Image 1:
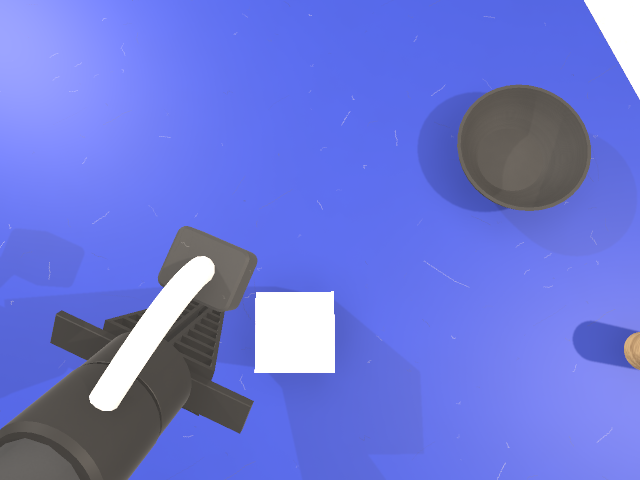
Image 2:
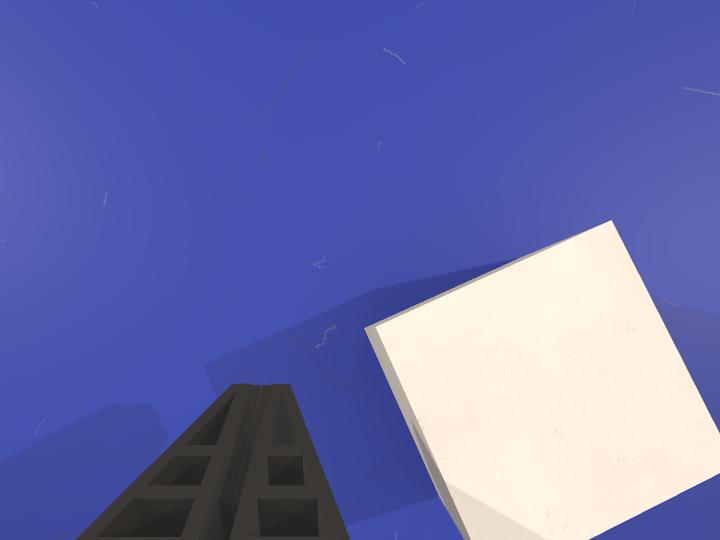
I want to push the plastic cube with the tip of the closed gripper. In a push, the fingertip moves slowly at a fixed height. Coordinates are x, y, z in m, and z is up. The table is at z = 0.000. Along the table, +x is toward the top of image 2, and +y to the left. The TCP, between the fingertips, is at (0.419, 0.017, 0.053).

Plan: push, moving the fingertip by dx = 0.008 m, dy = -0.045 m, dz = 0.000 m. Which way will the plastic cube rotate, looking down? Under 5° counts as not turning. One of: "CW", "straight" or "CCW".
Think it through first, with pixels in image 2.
The push goes from (262, 408) to (456, 370).
In image 2, it goes mostly right.
The center of mass is at (510, 382). Projected to the push's height, it's at (542, 391).
The push's line passes above the center of mass.
Pushing right, above the center of mass, turns it clockwise.
Answer: CW
